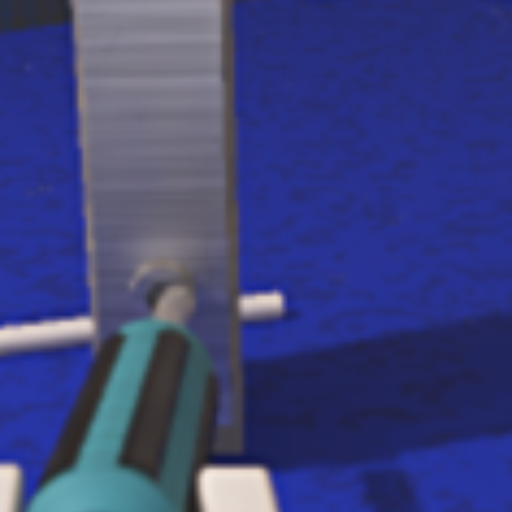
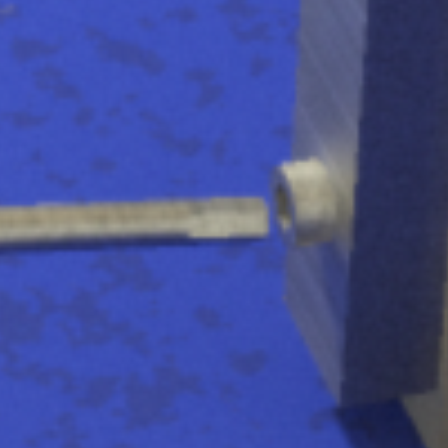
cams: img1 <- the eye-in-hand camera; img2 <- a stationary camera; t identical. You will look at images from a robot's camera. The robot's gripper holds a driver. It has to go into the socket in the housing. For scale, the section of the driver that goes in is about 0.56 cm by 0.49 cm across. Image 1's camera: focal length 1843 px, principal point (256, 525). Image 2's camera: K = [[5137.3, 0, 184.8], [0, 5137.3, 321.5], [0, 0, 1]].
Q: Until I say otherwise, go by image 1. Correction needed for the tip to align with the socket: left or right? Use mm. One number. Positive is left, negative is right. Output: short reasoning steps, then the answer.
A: Tip at (177, 300), socket at (162, 298)
Gap along the axis ≈ 3.4 mm
Pushed straight in, it lands at (177, 293)
Its miss has a component of 14.5 px right
Scale that way ≈ 6.22 px/mm
Offset = 14.5 / 6.22 = 2.3 mm
Final answer: 2.3

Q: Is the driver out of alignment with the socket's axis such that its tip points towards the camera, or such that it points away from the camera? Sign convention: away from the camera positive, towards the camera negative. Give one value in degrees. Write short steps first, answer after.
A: If it were straight, the driver would be seen about 18° from end-on
It's seen about 11° from end-on
Its rear end leans 18 - 11 = 7° towards the camera, so its tip points away from the camera
Final answer: 7

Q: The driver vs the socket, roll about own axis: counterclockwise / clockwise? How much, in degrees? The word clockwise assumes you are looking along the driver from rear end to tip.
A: Hard to tell from this view: somewhere between 20° clockwise and 11° counterclockwise. A closer look or another angle would help.

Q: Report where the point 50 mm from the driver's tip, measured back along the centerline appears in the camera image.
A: (156, 370)

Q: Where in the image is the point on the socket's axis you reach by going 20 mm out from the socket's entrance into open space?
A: (159, 339)

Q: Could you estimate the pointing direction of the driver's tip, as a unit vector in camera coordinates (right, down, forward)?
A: [0.01, -0.30, 0.95]

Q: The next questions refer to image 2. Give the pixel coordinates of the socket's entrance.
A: (283, 207)

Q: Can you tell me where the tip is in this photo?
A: (263, 219)

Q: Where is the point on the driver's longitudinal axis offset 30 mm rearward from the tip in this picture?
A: (22, 229)

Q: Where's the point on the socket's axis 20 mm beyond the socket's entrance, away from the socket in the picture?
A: (123, 234)

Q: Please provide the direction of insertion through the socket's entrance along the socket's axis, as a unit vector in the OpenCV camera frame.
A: [0.95, -0.17, 0.25]

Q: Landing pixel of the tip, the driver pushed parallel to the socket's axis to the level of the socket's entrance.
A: (289, 214)

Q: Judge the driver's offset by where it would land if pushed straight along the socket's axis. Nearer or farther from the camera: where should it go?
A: farther
